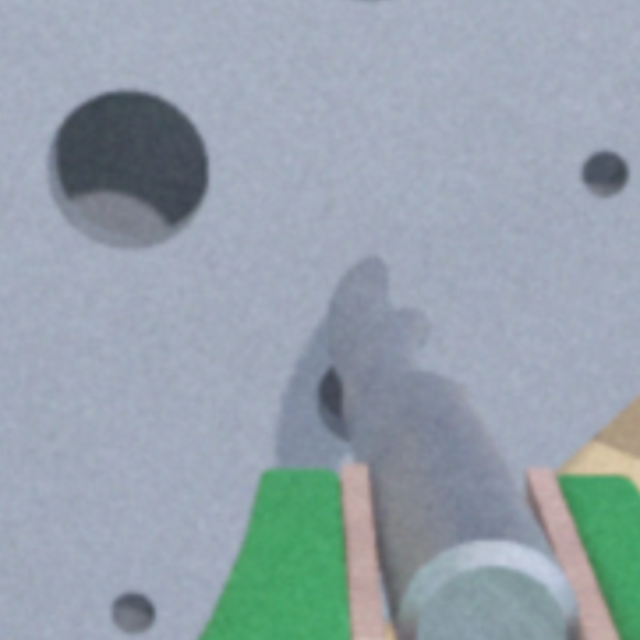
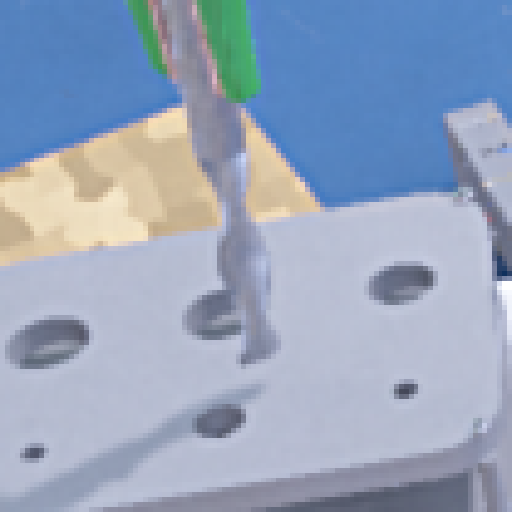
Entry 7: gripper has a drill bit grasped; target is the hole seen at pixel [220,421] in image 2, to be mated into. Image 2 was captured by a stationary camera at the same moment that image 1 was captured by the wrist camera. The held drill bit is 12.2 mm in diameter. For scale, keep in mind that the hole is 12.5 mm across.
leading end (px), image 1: (366, 302)
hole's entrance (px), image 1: (362, 399)
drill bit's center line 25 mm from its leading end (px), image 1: (384, 350)
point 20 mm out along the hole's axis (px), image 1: (368, 455)
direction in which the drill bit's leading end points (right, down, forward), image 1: [-0.03, -0.12, 0.99]
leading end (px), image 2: (260, 354)
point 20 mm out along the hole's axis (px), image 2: (199, 353)
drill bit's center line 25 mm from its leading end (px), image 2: (242, 265)
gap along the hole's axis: 8.9 mm
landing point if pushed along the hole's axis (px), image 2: (268, 384)
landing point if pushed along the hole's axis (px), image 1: (364, 283)
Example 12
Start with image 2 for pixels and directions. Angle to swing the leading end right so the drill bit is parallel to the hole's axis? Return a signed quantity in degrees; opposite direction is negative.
4
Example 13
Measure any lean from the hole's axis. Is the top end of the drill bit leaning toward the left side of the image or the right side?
Right side
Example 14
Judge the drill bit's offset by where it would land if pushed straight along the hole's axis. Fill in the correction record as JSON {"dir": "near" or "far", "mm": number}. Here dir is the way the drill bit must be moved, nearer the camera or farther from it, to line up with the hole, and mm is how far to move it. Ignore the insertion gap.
{"dir": "near", "mm": 9.1}
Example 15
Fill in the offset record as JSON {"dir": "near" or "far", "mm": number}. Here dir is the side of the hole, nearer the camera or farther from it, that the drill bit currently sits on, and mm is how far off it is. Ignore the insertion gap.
{"dir": "far", "mm": 9.1}
